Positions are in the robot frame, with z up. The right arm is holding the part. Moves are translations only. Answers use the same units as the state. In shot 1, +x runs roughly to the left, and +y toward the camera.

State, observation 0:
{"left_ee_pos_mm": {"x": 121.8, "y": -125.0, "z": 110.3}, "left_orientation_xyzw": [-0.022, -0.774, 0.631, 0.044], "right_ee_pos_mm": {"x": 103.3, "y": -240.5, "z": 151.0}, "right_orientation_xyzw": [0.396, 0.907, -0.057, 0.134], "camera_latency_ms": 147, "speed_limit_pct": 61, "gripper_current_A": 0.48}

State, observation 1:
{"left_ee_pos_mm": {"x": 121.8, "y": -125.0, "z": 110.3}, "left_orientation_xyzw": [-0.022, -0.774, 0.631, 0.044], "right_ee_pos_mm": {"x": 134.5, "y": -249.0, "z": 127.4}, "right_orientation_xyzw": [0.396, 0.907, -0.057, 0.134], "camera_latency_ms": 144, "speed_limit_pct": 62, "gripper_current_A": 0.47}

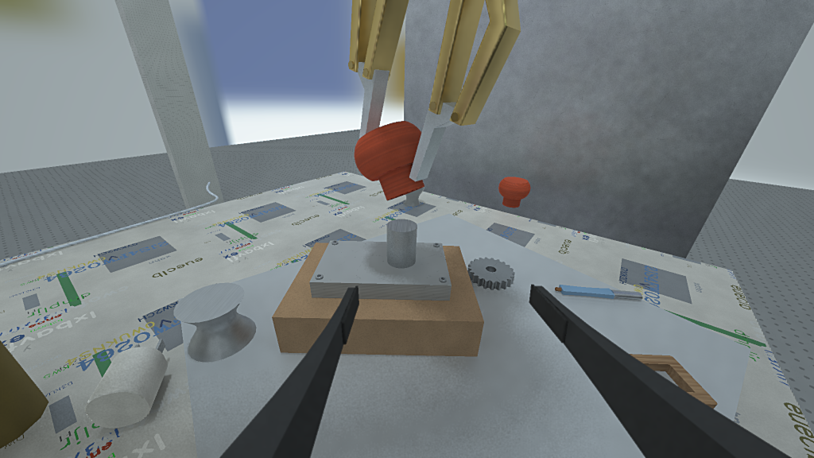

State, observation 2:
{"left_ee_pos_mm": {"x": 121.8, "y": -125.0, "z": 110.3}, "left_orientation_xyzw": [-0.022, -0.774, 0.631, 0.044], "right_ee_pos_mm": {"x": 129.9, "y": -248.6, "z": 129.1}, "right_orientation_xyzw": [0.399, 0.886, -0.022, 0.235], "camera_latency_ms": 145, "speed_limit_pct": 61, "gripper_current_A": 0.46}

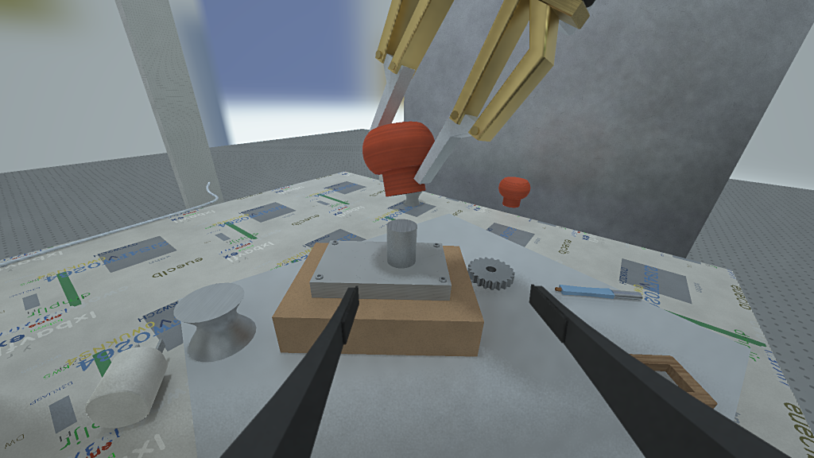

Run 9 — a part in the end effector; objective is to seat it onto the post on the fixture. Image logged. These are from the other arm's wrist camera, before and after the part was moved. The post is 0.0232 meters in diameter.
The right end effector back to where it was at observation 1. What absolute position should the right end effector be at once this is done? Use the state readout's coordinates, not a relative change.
{"x": 134.5, "y": -249.0, "z": 127.4}
